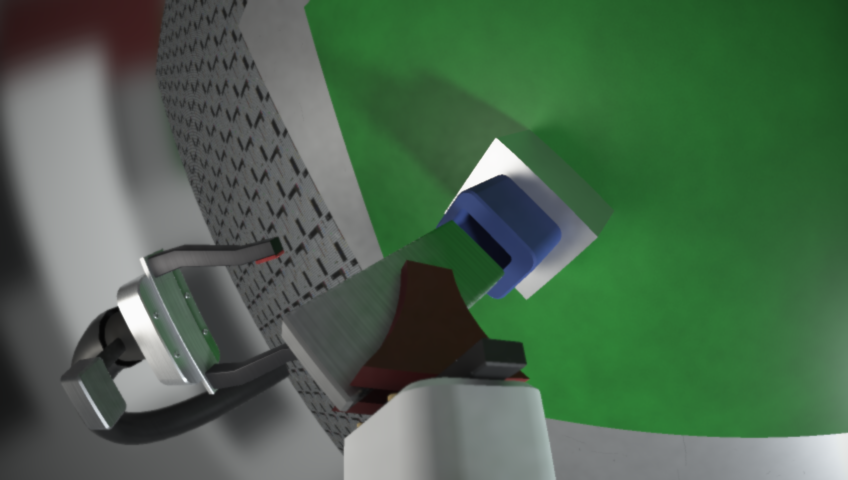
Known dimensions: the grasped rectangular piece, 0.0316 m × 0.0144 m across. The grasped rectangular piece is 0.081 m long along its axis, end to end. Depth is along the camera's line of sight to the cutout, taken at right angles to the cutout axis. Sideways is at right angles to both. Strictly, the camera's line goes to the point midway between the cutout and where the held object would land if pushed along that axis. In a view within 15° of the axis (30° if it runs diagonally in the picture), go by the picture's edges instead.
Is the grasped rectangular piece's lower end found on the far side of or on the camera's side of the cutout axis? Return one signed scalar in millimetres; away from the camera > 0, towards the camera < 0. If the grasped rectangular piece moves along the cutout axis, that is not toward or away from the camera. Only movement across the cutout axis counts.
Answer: -4

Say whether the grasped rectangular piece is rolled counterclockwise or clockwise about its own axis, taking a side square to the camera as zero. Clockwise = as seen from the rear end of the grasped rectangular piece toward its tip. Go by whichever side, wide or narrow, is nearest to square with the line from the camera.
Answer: Counterclockwise

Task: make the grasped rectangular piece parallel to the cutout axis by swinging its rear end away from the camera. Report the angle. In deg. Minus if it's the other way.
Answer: -2

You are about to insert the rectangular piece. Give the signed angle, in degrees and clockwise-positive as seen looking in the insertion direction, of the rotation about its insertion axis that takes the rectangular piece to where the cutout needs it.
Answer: +2°
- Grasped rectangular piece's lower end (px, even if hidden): x=471, y=254
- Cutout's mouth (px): x=478, y=242
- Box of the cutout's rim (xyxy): [446, 206, 513, 278]
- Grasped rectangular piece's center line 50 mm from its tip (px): x=386, y=315
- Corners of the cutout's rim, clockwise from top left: x=462, y=206, x=513, y=259, x=494, y=278, x=446, y=228
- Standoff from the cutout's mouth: 14 mm
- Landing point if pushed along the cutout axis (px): x=488, y=242
